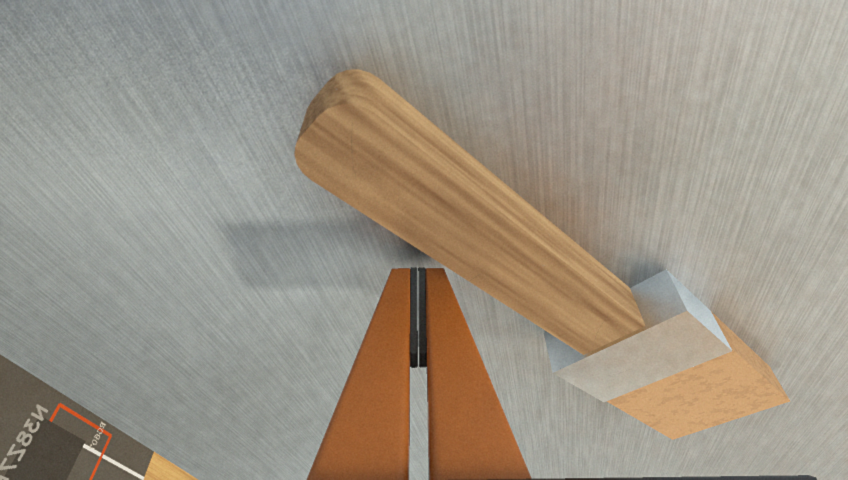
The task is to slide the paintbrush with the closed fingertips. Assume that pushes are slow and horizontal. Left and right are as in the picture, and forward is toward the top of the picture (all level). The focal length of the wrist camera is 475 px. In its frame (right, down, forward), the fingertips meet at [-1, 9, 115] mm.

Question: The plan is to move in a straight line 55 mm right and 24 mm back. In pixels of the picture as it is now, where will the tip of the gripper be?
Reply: [615, 329]

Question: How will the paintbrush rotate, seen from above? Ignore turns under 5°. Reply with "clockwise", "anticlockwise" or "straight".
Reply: straight

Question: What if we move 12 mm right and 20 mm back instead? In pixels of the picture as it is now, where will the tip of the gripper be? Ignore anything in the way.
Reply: [460, 323]

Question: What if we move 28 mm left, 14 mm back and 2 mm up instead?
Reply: [311, 320]

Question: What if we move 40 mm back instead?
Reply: [419, 363]
